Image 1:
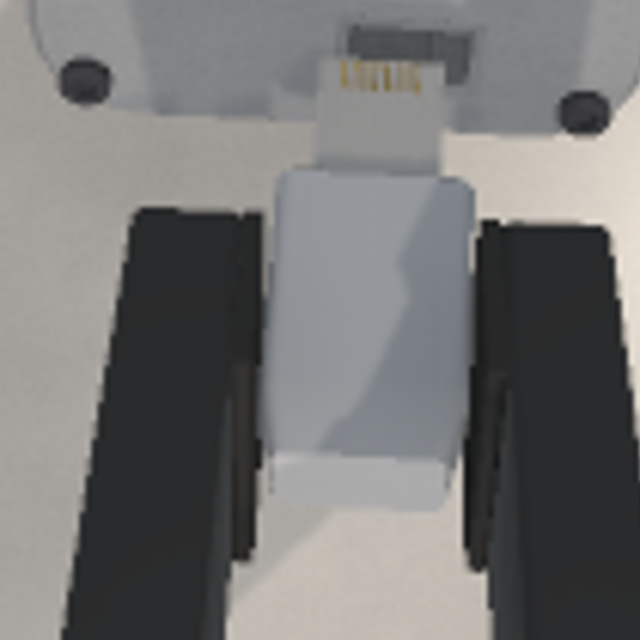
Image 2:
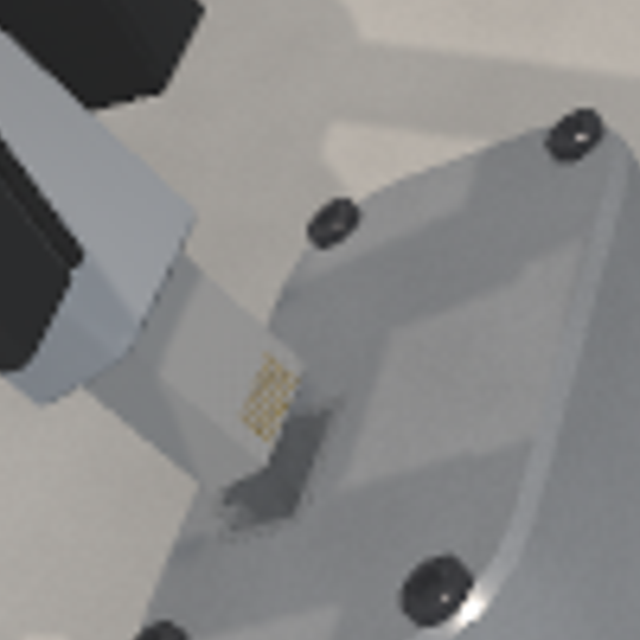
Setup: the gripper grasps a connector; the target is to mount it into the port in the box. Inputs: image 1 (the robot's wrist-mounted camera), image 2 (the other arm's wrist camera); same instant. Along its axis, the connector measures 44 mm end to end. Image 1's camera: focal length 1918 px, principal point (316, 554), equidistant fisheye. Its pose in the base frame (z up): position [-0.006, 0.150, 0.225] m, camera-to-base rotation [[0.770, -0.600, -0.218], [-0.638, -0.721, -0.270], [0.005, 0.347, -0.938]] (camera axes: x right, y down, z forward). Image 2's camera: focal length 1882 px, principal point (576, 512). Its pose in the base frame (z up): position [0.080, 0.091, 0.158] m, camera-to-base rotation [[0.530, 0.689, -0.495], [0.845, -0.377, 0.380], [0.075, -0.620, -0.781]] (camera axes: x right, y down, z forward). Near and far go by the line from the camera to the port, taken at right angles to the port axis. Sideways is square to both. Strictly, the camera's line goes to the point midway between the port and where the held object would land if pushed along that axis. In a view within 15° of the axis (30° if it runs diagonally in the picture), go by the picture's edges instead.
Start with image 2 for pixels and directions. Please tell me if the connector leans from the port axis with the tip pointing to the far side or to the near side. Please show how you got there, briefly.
Tip at (261, 430)
10 mm back along its center line: (170, 351)
If it were straight, that would be at (182, 347)
The difference has a component of 6.7 px to the far side
At about 5.54 px/mm, that's 6.7 / 5.54 = 1.2 mm
Its rear end leans asin(1.2 / 10) = 7° that way, so its tip points to the near side
=> Near side
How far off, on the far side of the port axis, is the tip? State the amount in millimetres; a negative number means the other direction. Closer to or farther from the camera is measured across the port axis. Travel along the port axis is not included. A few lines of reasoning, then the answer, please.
Image 2: tip at (261, 430), port at (282, 469)
Image 1: tip at (381, 80), port at (408, 55)
Let g be the gap along the axis, d the offset away from image 2's camera, and s the offset to the right in image 2
s ≈ 0.9 mm
In image 2 it looks 3.4 mm out along the axis: 0.87 g + 0.5 d = 3.4
In image 1 it looks -2.6 mm across the axis (right is positive): -0.76 d - 0.66 s = -2.6
Solving: g = 2.4 mm, d = 2.6 mm
=> +2.6
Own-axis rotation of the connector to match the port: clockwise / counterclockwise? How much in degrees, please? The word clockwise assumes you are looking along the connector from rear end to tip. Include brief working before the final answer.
Across its tip, its midline runs from (240, 482) to (281, 381)
Matched to the port, that would run from (238, 483) to (283, 380)
So it's rolled about 2° counterclockwise
=> 2° clockwise
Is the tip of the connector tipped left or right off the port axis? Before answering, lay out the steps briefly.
Tip at (261, 430)
10 mm back along its center line: (170, 351)
If it were straight, that would be at (182, 347)
The difference has a component of 11.7 px left
At about 12.87 px/mm, that's 11.7 / 12.87 = 0.9 mm
Its rear end leans asin(0.9 / 10) = 5° that way, so its tip points right
=> Right
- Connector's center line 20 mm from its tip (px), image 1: (372, 251)
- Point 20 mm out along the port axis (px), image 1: (408, 203)
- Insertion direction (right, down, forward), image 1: [0.03, -0.83, 0.56]
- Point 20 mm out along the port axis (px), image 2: (119, 298)
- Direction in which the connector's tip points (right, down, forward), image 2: [0.63, 0.60, 0.50]
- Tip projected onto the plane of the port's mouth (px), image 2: (279, 449)
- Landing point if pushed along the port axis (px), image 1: (381, 64)
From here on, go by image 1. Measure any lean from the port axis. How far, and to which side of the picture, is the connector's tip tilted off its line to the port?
2° to the right
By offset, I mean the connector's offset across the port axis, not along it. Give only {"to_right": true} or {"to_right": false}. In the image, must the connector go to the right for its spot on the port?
{"to_right": true}
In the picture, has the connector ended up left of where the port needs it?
Yes
